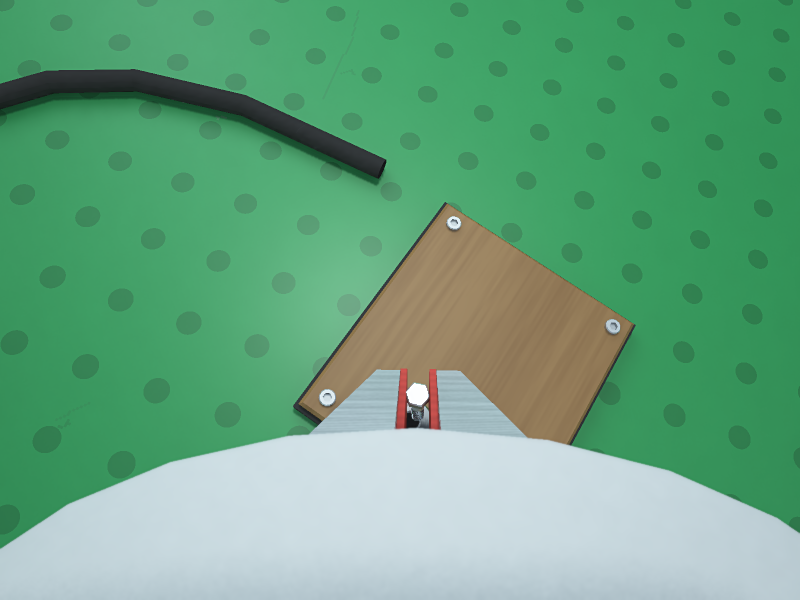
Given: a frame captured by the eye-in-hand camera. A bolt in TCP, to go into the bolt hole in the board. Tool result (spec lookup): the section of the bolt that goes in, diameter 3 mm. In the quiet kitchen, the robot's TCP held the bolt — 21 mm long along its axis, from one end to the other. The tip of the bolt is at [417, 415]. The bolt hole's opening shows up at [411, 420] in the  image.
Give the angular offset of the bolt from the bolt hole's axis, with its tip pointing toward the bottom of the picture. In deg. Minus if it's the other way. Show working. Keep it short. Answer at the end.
Tip at [417, 415]
20 mm back along its center line: [417, 395]
If it were straight, that would be at [430, 401]
The difference has a component of 5.7 px toward the top of the picture
At about 4.87 px/mm, that's 5.7 / 4.87 = 1.2 mm
Its tail end leans asin(1.2 / 20) = 3° that way, so its tip points toward the bottom of the picture
Answer: 3
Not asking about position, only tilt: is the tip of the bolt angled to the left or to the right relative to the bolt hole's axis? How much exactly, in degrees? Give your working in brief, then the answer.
Tip at [417, 415]
20 mm back along its center line: [417, 395]
If it were straight, that would be at [430, 401]
The difference has a component of 12.8 px to the left
At about 4.83 px/mm, that's 12.8 / 4.83 = 2.7 mm
Its tail end leans asin(2.7 / 20) = 8° that way, so its tip points to the right
Answer: 8° right
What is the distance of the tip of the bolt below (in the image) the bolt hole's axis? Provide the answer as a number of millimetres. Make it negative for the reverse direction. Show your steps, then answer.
Tip at [417, 415], bolt hole at [411, 420]
Gap along the axis ≈ 3.9 mm
Pushed straight in, it lands at [415, 417]
Its miss has a component of 3.3 px toward the top of the picture
Scale that way ≈ 4.15 px/mm
Offset = 3.3 / 4.15 = 0.8 mm
Answer: -0.8
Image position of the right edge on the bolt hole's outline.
[419, 420]
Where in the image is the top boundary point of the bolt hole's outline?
[411, 412]
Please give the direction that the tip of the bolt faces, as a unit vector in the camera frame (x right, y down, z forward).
[0.02, 0.38, 0.92]
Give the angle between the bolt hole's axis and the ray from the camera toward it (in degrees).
10
